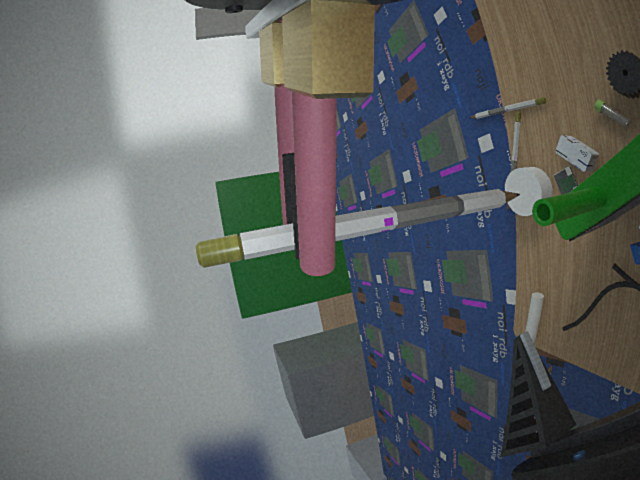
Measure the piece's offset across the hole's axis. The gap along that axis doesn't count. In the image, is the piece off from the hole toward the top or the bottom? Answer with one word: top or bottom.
top
